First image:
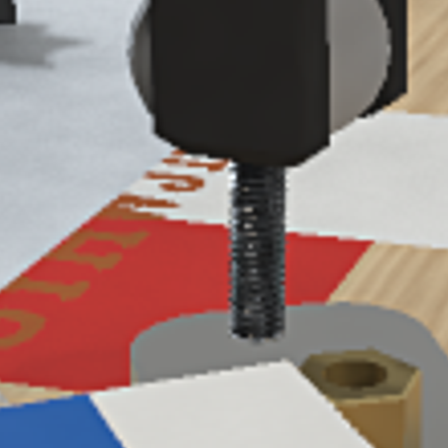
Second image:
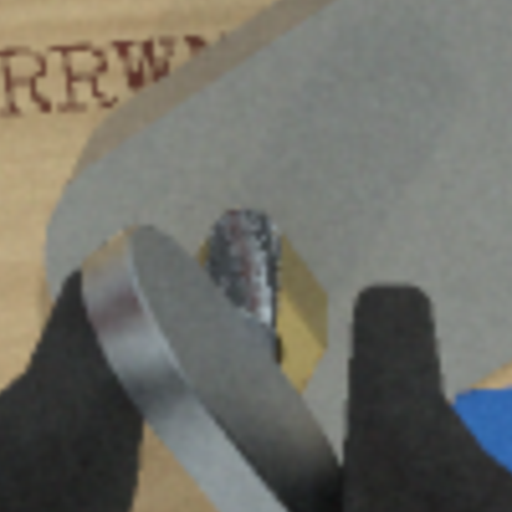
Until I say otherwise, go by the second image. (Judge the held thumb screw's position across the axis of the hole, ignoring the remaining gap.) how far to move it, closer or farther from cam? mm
farther, 11.1 mm
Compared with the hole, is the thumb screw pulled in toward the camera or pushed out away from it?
Pulled in
